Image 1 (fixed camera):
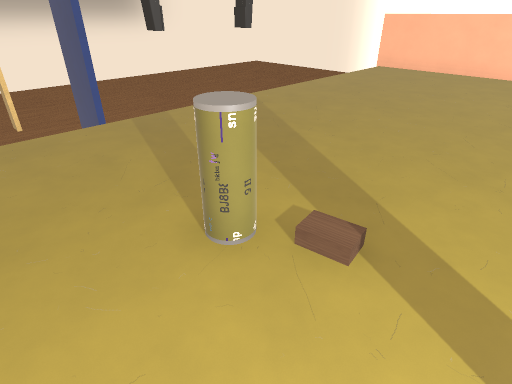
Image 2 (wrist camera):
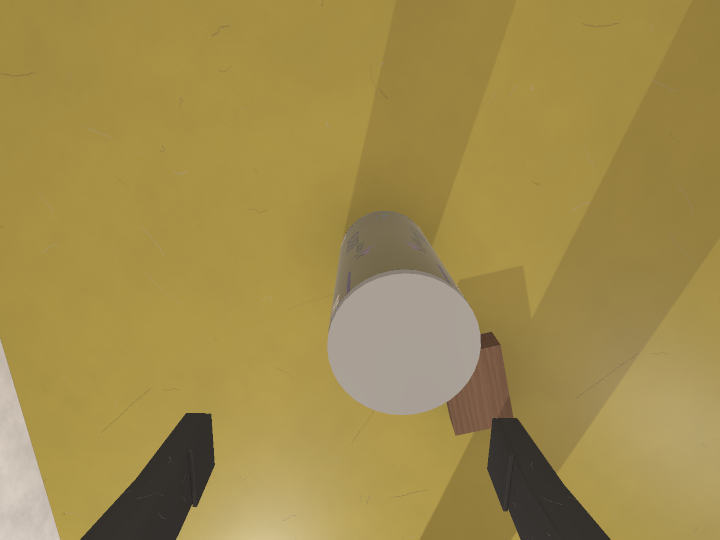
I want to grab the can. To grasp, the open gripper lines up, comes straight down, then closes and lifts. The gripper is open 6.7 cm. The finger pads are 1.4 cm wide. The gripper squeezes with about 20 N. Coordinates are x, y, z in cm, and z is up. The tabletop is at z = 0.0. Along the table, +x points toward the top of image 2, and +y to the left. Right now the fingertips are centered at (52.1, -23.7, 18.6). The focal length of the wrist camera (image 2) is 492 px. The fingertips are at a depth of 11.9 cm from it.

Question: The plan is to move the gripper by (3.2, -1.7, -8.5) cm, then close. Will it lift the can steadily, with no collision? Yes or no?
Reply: No

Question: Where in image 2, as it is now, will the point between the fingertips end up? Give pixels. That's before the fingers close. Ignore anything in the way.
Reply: (398, 237)
